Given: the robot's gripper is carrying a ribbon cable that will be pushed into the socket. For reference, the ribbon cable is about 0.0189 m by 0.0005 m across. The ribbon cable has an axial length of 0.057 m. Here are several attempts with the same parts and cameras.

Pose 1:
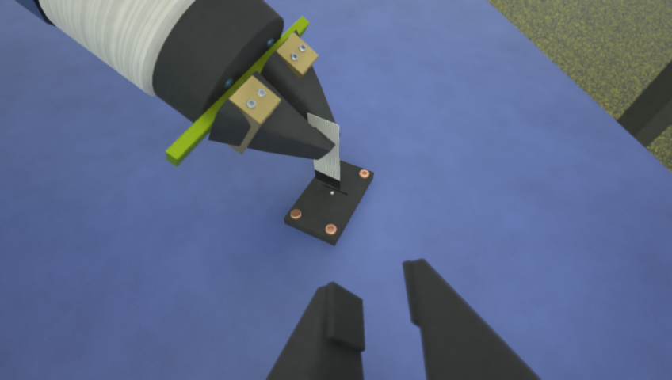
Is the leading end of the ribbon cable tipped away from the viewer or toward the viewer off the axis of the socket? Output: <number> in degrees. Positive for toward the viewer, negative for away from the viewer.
-5

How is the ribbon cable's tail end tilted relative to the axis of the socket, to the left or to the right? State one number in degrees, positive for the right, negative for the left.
-2

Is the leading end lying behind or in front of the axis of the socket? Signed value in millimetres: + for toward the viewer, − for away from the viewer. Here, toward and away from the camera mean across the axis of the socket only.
-2.6

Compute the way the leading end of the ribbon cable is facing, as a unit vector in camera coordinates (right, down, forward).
[0.02, 0.57, 0.82]

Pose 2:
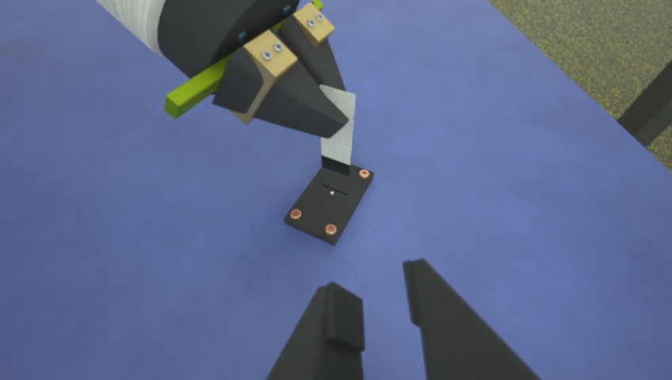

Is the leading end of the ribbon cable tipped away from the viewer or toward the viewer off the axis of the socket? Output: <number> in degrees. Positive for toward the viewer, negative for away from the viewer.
0

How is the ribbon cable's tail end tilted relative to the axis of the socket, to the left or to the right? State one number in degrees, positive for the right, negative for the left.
0

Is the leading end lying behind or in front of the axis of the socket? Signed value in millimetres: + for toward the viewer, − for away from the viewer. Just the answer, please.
0.0

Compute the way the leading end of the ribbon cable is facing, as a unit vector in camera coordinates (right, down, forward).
[-0.02, 0.64, 0.77]

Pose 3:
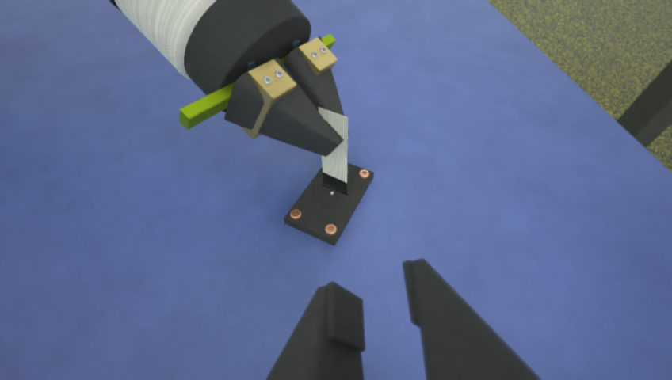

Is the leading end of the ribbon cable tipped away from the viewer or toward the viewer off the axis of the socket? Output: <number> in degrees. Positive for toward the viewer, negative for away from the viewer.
+5

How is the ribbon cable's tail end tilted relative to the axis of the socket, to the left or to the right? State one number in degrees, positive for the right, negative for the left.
-2

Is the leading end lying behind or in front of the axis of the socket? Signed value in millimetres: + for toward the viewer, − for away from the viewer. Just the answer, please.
+0.1

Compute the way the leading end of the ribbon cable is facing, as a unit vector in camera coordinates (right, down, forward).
[0.02, 0.71, 0.71]

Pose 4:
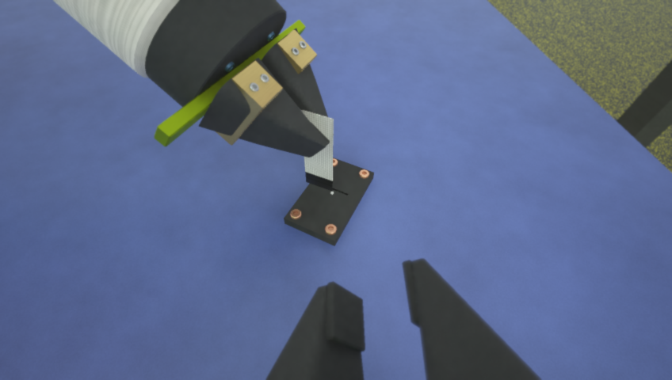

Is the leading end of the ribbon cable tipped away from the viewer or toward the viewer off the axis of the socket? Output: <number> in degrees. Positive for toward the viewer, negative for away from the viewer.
0

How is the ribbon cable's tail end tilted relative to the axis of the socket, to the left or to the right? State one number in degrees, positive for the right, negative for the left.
0

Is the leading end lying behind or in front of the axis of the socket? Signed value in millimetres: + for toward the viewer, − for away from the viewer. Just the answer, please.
+0.3

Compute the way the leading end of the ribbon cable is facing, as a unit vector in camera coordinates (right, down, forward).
[-0.02, 0.64, 0.77]

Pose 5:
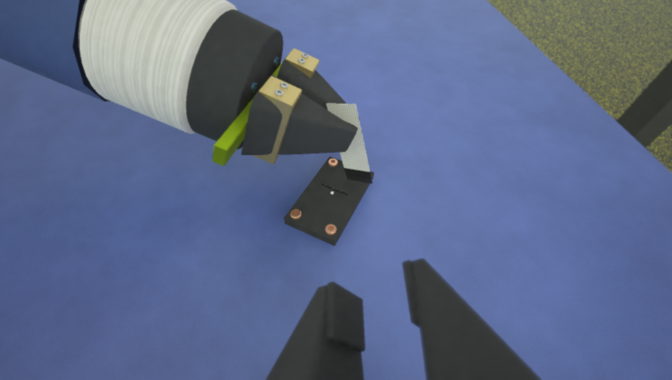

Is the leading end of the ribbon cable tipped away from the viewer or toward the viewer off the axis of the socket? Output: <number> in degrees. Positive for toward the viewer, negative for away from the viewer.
+8

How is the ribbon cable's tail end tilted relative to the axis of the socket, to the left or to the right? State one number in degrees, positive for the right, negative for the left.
-15

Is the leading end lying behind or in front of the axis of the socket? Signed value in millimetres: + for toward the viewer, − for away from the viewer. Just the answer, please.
-6.2

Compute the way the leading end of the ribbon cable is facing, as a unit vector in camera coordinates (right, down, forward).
[0.24, 0.73, 0.64]
